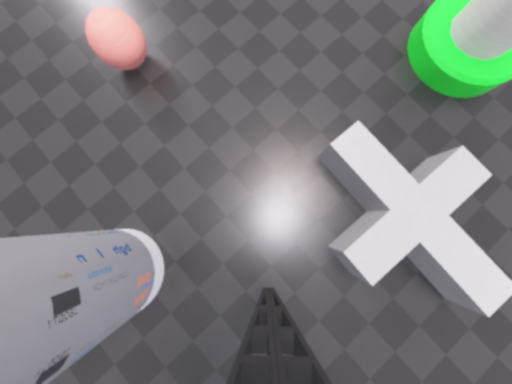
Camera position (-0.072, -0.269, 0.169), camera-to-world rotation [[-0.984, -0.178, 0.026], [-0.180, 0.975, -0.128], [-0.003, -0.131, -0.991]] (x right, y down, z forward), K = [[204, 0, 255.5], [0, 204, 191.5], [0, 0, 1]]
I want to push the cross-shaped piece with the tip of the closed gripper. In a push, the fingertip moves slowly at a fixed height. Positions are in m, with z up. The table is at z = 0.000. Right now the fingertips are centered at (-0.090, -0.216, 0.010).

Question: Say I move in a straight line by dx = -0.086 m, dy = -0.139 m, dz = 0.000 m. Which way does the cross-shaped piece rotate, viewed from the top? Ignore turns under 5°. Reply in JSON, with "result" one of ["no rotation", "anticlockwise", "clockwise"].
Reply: {"result": "clockwise"}

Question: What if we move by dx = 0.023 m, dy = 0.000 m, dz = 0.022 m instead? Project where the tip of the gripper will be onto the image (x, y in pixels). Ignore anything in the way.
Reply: (233, 300)

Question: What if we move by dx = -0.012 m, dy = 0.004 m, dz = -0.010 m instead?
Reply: (282, 299)

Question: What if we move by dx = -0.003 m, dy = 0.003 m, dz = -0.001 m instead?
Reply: (271, 299)

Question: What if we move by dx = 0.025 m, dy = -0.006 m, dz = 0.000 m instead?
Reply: (236, 279)
